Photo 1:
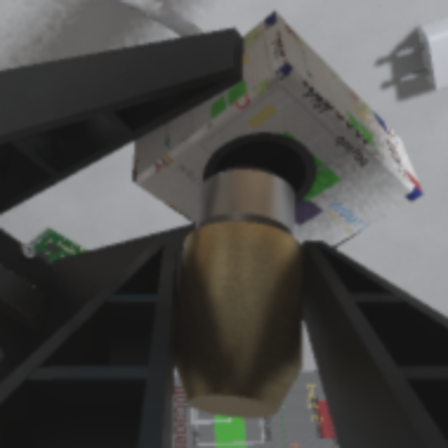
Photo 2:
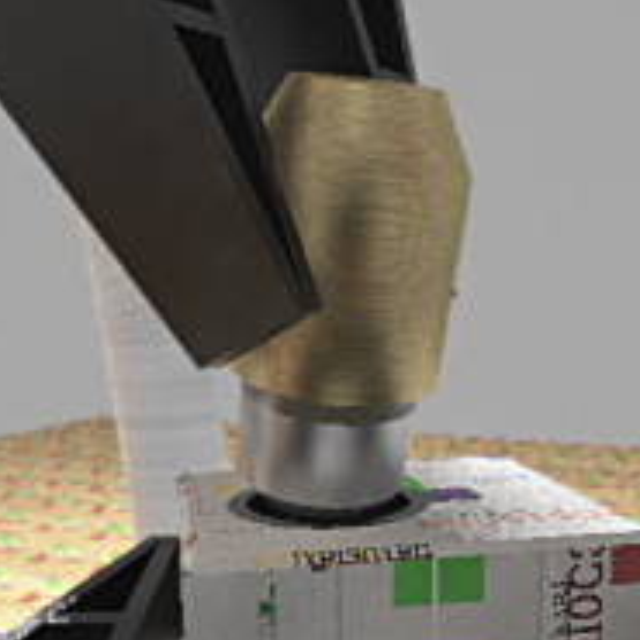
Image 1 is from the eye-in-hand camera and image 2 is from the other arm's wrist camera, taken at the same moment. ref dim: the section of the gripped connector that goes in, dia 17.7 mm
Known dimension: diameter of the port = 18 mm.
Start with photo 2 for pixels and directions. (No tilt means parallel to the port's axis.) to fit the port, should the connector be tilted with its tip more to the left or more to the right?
right
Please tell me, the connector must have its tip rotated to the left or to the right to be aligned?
To the right.
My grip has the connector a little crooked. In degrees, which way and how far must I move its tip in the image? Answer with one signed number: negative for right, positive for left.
-7.4°
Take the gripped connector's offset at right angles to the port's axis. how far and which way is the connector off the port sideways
1 mm left
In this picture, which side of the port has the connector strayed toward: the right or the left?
It has strayed toward the left.
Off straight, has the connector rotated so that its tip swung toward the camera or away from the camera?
Away from the camera
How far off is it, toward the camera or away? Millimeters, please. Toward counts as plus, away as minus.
+2 mm
